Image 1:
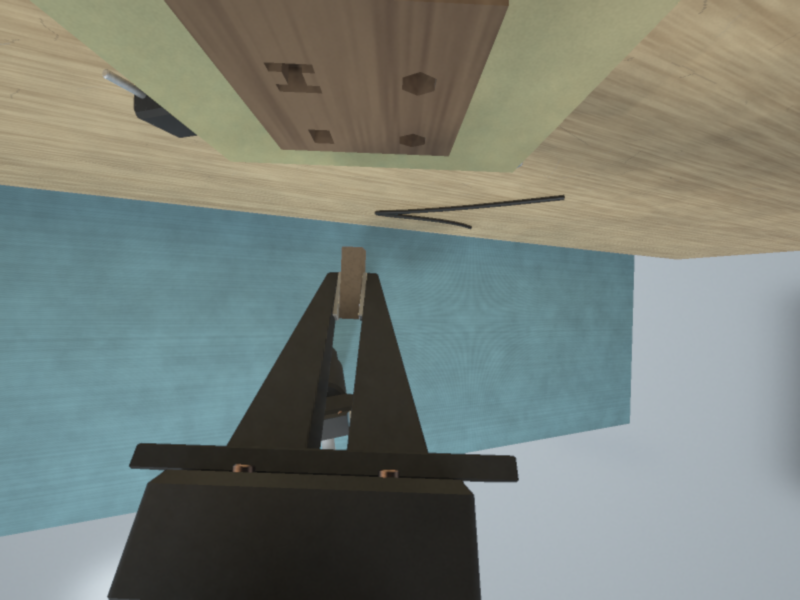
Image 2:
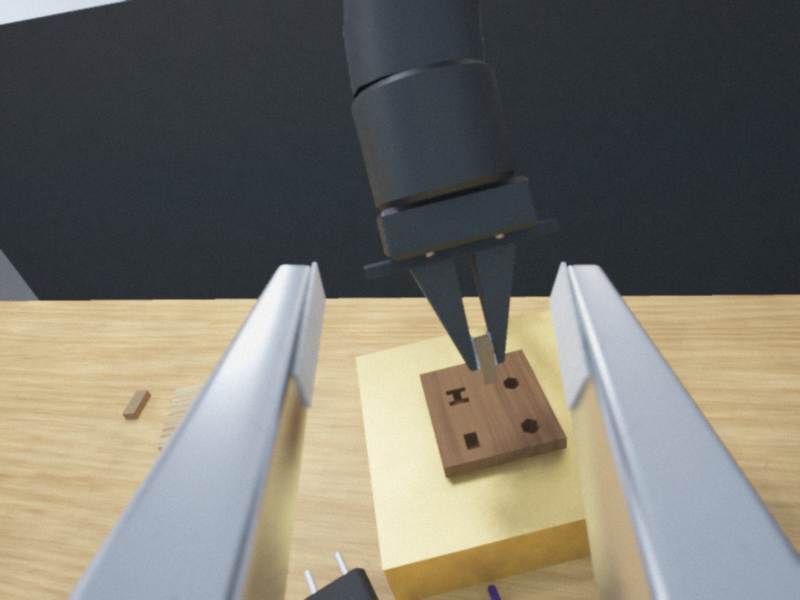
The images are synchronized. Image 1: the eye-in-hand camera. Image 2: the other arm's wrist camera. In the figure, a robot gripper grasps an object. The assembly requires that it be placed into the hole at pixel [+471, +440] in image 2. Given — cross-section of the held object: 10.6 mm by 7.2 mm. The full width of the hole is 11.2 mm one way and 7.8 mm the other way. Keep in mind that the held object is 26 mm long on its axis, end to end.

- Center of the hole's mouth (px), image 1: (321, 137)
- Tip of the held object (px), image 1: (354, 248)
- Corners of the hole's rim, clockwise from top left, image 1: (307, 129), (329, 130), (334, 143), (315, 143)
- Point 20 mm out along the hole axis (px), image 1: (320, 189)
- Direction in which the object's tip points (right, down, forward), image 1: [0.04, -1.00, 0.00]
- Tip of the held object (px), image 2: (487, 376)
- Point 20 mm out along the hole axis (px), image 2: (468, 418)
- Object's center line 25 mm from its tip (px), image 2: (483, 343)
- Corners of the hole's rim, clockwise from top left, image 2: (462, 434), (475, 431), (481, 446), (467, 450)
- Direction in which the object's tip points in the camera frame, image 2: [0.18, 0.77, 0.61]
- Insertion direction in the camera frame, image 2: [0.17, 0.78, 0.60]
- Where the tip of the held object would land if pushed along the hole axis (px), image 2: (493, 427)
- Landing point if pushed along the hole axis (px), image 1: (358, 132)
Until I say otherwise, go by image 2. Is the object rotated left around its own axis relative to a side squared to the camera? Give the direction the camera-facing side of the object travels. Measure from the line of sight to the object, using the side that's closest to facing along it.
No
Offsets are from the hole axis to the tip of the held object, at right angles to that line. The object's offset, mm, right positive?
13.4 mm
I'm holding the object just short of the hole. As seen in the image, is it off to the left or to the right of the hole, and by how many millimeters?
To the right, 13.4 mm
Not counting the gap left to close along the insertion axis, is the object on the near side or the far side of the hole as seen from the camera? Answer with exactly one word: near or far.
far
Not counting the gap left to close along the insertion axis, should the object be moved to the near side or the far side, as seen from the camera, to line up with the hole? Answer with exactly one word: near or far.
near
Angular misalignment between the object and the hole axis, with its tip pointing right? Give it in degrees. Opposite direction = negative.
1
